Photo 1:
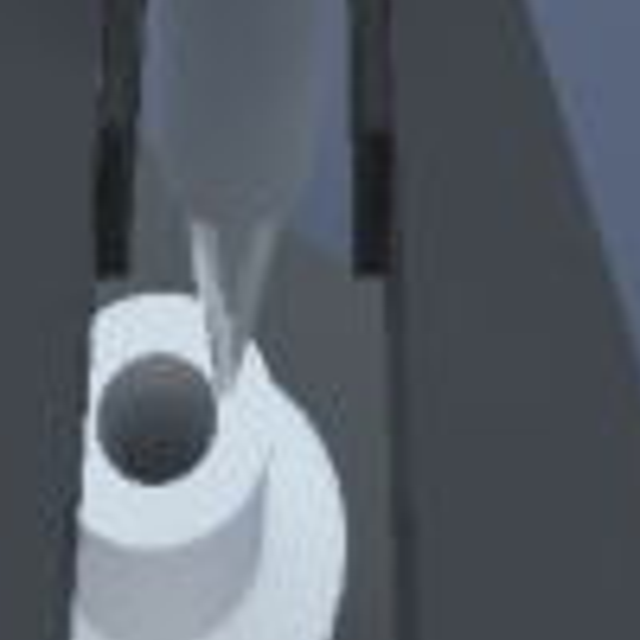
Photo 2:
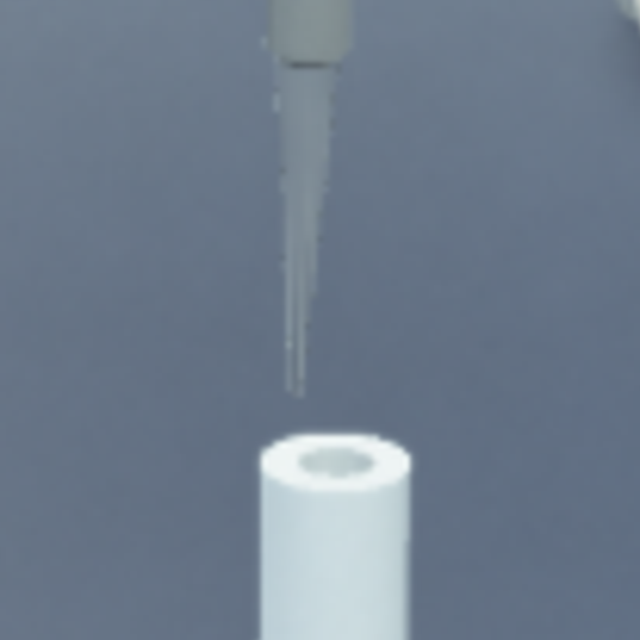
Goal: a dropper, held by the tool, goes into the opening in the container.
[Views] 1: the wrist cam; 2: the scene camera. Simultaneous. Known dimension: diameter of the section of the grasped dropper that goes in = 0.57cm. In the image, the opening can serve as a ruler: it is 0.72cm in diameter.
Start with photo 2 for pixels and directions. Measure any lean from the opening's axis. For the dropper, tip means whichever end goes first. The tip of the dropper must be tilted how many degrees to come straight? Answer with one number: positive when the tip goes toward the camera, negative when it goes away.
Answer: +5°
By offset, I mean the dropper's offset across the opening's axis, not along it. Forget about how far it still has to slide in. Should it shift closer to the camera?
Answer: No
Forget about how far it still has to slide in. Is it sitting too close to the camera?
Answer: Yes
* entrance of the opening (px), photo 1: (157, 418)
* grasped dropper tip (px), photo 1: (225, 387)
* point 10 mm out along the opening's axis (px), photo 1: (155, 377)
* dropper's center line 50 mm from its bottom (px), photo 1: (241, 20)
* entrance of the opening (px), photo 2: (335, 462)
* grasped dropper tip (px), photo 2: (295, 393)
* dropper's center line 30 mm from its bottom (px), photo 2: (306, 93)
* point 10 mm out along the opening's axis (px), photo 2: (337, 361)
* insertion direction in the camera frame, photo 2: [0.01, 0.93, 0.37]
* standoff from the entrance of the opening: 7.2 mm
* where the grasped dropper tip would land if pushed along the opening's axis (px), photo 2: (294, 465)
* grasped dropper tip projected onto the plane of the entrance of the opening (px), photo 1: (224, 416)
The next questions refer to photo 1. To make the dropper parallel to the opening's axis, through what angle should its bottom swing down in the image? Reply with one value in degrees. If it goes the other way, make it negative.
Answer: -5
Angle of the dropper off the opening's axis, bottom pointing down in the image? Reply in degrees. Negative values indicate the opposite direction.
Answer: 5
